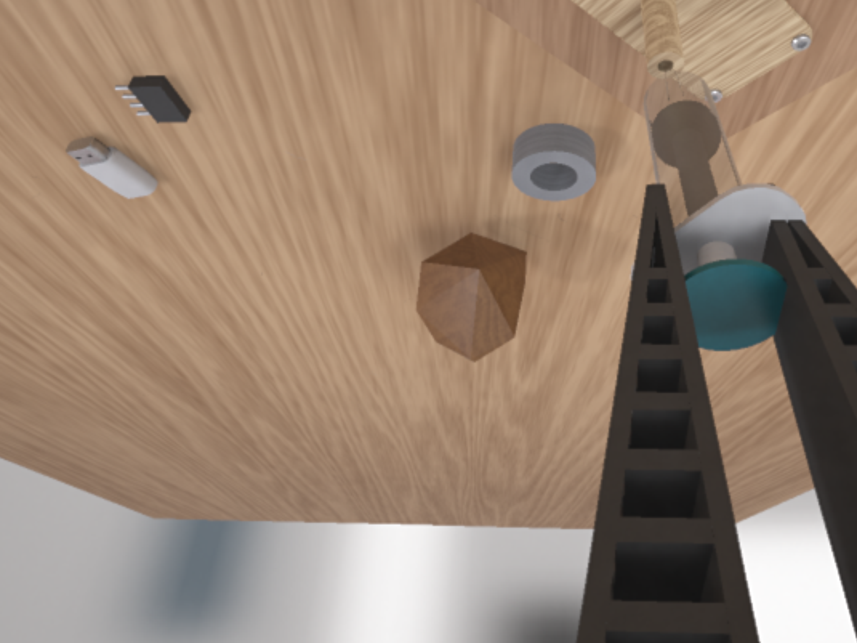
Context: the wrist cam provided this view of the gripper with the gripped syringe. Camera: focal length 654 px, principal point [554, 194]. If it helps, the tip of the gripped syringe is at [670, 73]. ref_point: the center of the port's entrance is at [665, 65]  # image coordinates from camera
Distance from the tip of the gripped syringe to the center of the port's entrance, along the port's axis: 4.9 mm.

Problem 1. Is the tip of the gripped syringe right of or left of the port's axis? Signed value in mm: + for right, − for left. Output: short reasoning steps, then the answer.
Tip at [670, 73], port at [665, 65]
Gap along the axis ≈ 4.9 mm
Pushed straight in, it lands at [668, 62]
Its miss has a component of 3.5 px right
Scale that way ≈ 3.31 px/mm
Offset = 3.5 / 3.31 = 1.1 mm
Answer: 1.1

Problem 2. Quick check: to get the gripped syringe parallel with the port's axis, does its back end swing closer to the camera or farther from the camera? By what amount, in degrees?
19 degrees farther

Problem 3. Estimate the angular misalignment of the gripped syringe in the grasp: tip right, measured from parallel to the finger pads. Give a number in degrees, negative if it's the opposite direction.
0

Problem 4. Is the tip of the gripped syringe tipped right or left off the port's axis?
Left

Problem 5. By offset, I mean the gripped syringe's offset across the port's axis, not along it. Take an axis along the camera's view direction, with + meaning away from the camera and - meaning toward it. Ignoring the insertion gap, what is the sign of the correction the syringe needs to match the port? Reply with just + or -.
+

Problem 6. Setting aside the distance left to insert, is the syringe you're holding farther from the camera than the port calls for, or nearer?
Nearer

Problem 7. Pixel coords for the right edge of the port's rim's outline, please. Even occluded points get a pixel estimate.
[673, 64]

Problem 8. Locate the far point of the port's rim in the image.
[666, 71]

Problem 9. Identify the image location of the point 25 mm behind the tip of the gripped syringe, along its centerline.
[680, 115]

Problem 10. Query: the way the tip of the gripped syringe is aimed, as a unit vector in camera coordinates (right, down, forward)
[0.03, -0.59, 0.80]

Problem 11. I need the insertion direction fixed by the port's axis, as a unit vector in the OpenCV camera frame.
[0.01, -0.82, 0.57]

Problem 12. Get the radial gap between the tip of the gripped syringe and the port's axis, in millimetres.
1.6
